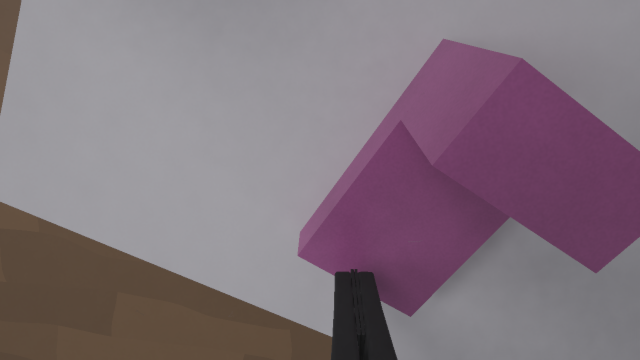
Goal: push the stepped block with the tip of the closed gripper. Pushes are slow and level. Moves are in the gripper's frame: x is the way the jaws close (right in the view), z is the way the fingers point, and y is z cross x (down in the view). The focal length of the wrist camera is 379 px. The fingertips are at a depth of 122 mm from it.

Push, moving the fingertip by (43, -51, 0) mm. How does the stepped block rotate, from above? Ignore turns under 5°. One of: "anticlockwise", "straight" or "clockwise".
straight
